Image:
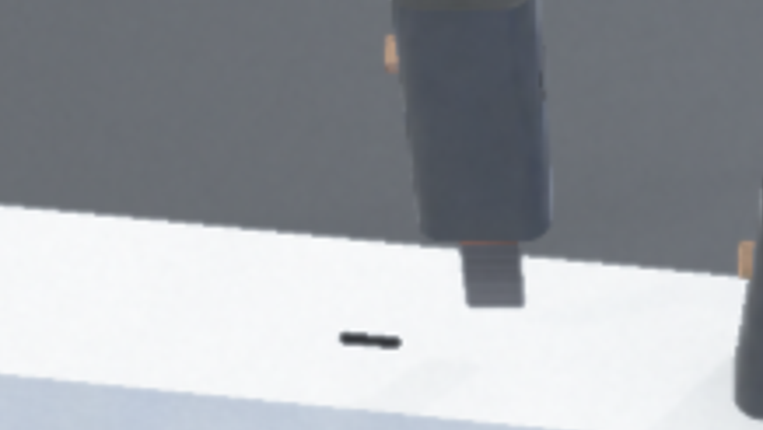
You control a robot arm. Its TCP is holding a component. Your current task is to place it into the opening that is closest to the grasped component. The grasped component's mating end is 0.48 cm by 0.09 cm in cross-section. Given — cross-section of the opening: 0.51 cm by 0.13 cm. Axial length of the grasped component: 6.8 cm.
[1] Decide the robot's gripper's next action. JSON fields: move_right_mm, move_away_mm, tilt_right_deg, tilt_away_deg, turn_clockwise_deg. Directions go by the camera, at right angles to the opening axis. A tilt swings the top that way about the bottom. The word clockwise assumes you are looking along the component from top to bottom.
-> {"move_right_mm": -9.7, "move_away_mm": -0.7, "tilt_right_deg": 5, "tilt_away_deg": -6, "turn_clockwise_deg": 3}
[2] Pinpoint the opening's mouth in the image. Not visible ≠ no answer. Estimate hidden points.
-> (370, 340)
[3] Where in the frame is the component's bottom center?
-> (495, 304)
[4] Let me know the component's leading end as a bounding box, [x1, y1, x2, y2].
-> [465, 299, 526, 309]
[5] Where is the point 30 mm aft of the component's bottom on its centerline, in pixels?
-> (468, 34)
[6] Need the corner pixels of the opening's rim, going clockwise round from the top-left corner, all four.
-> (338, 330), (403, 336), (401, 350), (336, 344)
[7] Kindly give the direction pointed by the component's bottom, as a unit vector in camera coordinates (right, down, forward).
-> [0.05, 0.78, 0.62]
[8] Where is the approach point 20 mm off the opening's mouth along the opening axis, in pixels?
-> (365, 194)
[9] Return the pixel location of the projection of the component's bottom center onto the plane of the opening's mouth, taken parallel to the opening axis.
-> (494, 331)
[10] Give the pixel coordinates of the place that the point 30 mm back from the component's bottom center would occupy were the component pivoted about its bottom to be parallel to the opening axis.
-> (504, 70)
